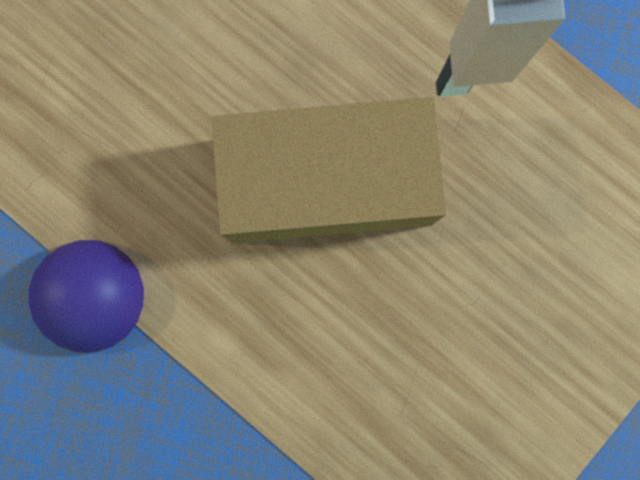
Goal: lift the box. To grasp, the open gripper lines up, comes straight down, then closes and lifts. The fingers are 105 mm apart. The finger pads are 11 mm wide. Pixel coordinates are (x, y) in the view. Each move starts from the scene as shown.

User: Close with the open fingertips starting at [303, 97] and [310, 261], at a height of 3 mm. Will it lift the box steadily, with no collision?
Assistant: Yes.

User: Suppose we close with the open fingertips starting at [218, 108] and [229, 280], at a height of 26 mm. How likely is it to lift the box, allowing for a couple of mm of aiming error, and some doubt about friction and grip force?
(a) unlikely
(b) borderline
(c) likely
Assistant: c

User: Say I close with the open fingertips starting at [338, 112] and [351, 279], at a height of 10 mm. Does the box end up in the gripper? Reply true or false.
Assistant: true

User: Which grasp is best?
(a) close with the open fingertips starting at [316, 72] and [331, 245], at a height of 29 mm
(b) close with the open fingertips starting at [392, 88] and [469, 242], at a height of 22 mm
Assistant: (a)

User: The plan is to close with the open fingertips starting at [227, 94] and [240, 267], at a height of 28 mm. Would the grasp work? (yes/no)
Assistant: yes

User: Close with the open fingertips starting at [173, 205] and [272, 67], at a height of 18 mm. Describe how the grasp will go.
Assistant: It slips out as the fingers close.
